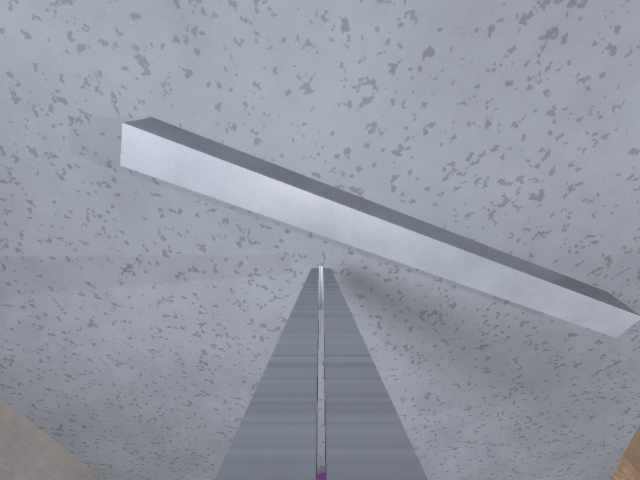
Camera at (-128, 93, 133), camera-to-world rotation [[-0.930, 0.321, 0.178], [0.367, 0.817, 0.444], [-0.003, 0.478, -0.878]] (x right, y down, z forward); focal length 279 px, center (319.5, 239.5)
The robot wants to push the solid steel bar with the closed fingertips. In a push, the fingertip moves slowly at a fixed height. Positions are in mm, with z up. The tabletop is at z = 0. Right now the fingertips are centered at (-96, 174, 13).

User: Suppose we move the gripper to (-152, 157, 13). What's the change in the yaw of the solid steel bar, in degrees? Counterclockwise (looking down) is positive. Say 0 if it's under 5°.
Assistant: -12

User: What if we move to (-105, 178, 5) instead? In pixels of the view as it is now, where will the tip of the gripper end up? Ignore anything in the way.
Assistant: (339, 268)

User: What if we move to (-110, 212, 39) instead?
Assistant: (375, 357)

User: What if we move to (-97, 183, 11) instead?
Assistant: (328, 286)

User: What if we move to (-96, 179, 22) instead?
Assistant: (324, 294)

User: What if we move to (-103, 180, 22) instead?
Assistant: (338, 291)

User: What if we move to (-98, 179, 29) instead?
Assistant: (329, 303)
